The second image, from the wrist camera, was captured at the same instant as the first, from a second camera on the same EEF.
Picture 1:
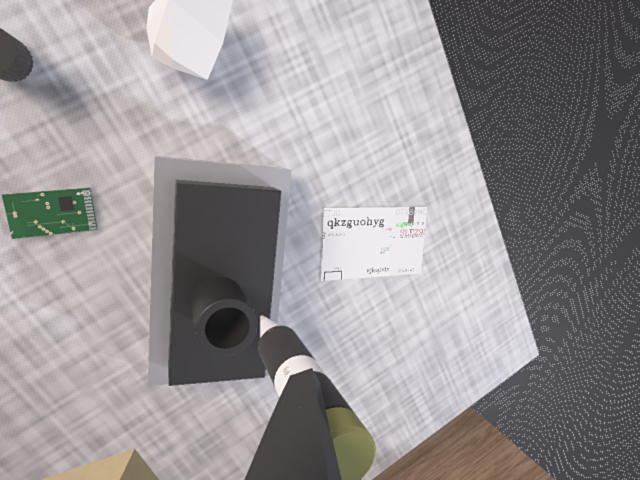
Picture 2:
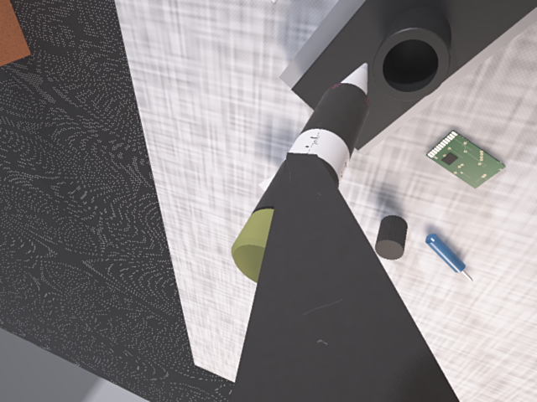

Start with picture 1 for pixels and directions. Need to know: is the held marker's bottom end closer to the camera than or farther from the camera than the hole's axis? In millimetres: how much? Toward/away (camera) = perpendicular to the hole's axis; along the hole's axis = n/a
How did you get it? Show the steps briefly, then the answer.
Picture 1: leading end at (262, 317), hole at (227, 328)
Picture 2: leading end at (365, 65), hole at (409, 66)
Let g be the gap along the axis, d the offset away from picture 1's camera, and s the offset to the right in picture 1
s ≈ 17.2 mm
In picture 1 it looks 1.1 mm out along the axis: 0.43 g + 0.9 d - 0.08 s = 1.1
In picture 2 it looks 1.8 mm out along the axis: 0.33 g - 0.94 d - 0.13 s = 1.8
Solving: g = 8.5 mm, d = -1.3 mm
Answer: Closer, 1.3 mm
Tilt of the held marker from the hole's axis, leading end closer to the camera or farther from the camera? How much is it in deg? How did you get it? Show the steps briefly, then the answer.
If it were straight, the held marker would be seen about 26° from end-on
It's seen about 22° from end-on
Its back end leans 26 - 22 = 4° closer to the camera, so its leading end points farther from the camera
Answer: Farther, 4 degrees
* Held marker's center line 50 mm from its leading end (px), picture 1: (287, 360)
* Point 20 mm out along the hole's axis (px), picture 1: (233, 346)
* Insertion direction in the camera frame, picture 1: [-0.34, -0.22, 0.91]
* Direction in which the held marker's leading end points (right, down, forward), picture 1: [-0.32, -0.16, 0.93]
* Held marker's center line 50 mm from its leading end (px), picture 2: (334, 127)
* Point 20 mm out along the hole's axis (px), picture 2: (404, 85)
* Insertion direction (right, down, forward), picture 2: [0.37, -0.61, 0.70]
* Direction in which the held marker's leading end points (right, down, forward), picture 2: [0.38, -0.66, 0.65]
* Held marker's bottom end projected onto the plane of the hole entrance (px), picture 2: (369, 58)
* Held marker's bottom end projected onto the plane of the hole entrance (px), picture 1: (258, 310)
